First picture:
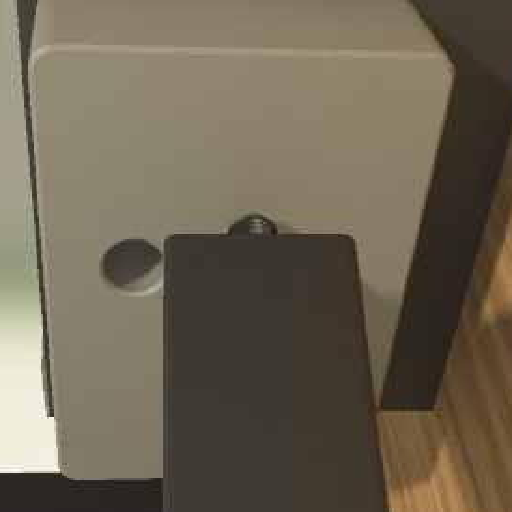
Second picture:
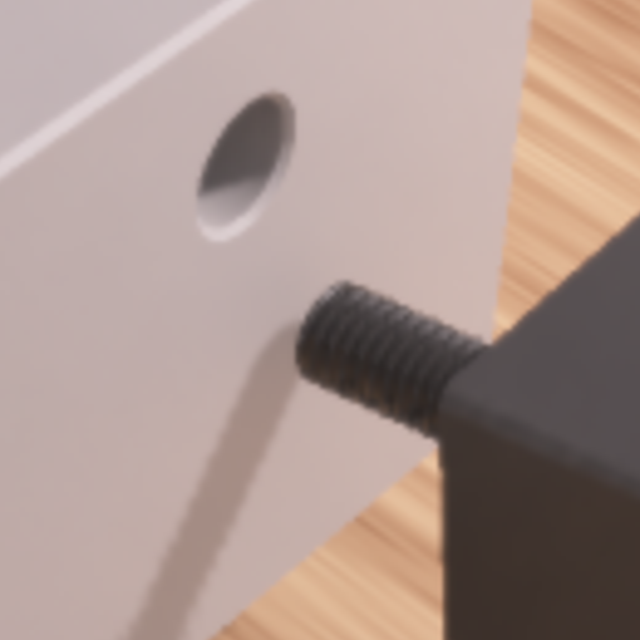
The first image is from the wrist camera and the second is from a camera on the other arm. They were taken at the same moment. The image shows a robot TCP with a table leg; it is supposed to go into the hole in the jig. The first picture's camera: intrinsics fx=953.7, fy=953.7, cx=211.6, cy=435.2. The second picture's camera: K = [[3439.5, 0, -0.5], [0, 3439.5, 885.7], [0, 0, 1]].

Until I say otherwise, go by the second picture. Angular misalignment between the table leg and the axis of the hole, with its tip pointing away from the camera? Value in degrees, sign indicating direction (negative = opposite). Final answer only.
+4

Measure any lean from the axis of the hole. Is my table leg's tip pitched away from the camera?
Yes.

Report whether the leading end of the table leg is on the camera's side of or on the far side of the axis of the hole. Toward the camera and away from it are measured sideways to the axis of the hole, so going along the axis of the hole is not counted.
Far side

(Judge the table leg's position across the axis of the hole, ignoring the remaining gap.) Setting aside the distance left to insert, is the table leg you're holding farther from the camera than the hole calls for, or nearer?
Farther

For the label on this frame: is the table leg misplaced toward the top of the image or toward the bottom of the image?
Bottom

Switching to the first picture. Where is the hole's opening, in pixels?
(134, 268)

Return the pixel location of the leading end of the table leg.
(252, 235)

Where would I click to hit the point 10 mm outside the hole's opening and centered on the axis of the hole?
(136, 306)

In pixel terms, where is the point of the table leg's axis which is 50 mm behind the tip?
(265, 472)

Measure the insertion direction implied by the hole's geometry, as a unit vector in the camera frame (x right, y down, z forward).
[-0.08, -0.68, 0.73]

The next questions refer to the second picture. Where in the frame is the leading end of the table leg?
(327, 330)

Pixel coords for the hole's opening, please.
(246, 167)

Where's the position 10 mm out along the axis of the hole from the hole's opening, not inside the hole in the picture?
(363, 227)

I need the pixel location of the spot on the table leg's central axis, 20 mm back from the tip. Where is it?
(553, 434)

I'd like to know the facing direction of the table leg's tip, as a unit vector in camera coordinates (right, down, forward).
[-0.74, -0.44, 0.51]

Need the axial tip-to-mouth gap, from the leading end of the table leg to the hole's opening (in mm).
2.4 mm

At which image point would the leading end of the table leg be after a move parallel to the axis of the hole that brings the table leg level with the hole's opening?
(301, 316)

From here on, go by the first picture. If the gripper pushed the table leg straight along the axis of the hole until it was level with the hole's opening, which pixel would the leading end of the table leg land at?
(250, 227)

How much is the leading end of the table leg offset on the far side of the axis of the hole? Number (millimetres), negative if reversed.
-4.7

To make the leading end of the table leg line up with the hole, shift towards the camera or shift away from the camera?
Away
